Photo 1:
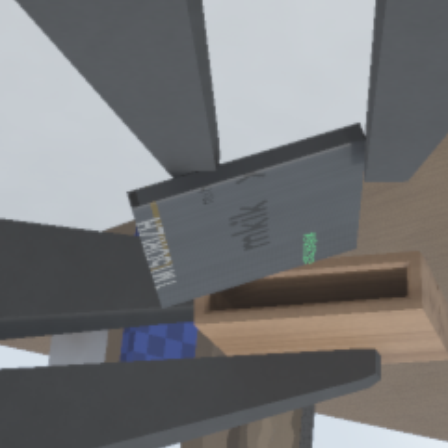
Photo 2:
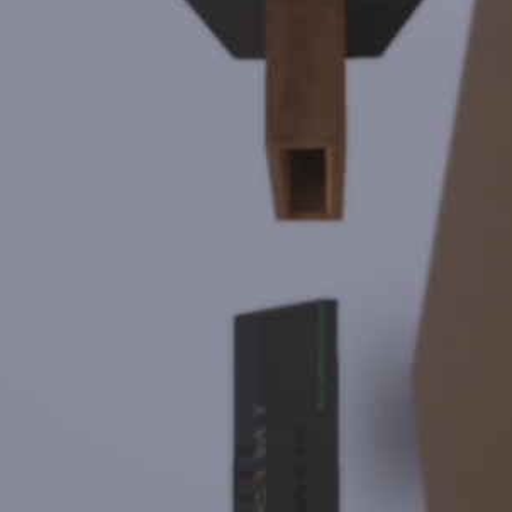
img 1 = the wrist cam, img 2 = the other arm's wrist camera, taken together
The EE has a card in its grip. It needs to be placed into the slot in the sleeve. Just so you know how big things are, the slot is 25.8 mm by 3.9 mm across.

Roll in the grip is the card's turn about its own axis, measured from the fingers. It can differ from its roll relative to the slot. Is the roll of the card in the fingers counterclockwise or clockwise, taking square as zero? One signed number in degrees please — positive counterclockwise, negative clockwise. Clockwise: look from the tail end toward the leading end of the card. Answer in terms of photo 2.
18
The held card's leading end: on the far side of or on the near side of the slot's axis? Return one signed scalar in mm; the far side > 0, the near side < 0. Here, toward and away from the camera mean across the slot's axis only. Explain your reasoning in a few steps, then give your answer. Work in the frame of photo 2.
Photo 2: leading end at (290, 305), slot at (307, 186)
Photo 1: leading end at (257, 271), slot at (305, 288)
Let g be the gap along the axis, d the offset away from photo 2's camera, and s the offset to the right in photo 2
s ≈ -1.8 mm
In photo 2 it looks 11.4 mm out along the axis: 0.96 g + 0.26 d = 11.4
In photo 1 it looks -3.3 mm across the axis (right is positive): 0.8 d + 0.6 s = -3.3
Solving: g = 12.6 mm, d = -2.8 mm
So: -2.8
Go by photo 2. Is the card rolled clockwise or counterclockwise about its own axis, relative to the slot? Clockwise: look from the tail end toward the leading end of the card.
counterclockwise
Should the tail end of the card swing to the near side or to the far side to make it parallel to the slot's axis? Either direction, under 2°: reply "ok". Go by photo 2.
near side
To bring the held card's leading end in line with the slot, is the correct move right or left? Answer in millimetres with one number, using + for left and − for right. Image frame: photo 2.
-1.8
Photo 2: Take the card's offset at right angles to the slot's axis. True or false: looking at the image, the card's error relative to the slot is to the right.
False
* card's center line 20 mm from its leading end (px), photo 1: (251, 209)
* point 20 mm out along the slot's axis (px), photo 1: (263, 233)
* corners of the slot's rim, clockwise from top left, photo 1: (208, 281), (406, 265), (407, 295), (207, 309)
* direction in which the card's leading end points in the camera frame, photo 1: [0.02, 0.41, 0.91]
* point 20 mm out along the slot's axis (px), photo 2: (309, 388)
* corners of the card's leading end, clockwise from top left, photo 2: (233, 314), (319, 297), (338, 298), (255, 314)
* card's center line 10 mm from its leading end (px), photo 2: (290, 413)
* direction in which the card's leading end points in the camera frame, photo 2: [-0.01, -0.99, 0.15]
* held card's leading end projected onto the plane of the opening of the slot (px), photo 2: (290, 179)
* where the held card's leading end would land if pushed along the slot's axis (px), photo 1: (284, 302)
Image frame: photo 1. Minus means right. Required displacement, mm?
-2.8 mm
